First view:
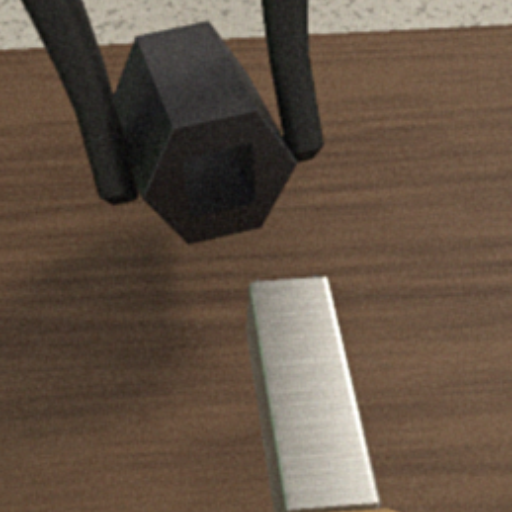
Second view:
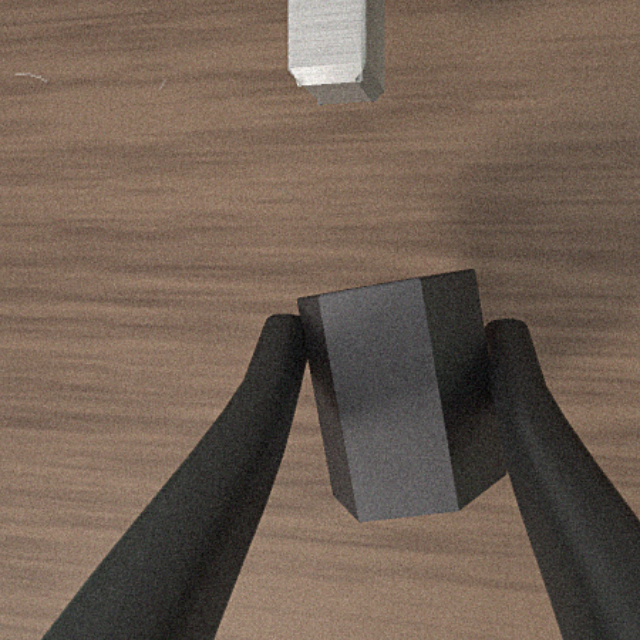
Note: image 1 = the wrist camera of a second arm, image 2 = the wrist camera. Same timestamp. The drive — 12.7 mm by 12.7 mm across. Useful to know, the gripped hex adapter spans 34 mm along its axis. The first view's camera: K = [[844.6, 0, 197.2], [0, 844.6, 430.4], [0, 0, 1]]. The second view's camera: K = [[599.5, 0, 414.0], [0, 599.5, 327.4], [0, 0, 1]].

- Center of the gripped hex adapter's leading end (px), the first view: [220, 181]
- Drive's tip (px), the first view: [284, 298]
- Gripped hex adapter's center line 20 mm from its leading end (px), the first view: [195, 124]
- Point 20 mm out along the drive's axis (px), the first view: [268, 214]
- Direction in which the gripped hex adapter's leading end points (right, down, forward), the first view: [0.24, 0.75, -0.62]
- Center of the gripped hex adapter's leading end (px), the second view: [383, 283]
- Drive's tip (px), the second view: [338, 93]
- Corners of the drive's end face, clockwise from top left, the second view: [295, 83], [360, 79], [377, 102], [318, 106]
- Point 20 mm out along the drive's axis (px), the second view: [338, 217]
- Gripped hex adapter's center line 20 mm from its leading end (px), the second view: [404, 402]
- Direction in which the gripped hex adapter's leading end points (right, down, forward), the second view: [-0.17, -0.98, -0.09]
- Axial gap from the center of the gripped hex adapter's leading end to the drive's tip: 30.8 mm
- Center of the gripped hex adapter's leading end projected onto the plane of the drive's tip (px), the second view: [384, 92]
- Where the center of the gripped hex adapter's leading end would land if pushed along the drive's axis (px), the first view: [239, 305]
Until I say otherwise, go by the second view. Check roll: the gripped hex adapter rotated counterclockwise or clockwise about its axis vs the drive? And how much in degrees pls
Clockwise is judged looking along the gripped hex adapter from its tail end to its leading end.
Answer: 3.8° clockwise
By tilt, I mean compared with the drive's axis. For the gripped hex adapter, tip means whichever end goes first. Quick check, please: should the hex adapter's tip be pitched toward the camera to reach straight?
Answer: No
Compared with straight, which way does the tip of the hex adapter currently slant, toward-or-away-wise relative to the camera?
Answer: Toward the camera
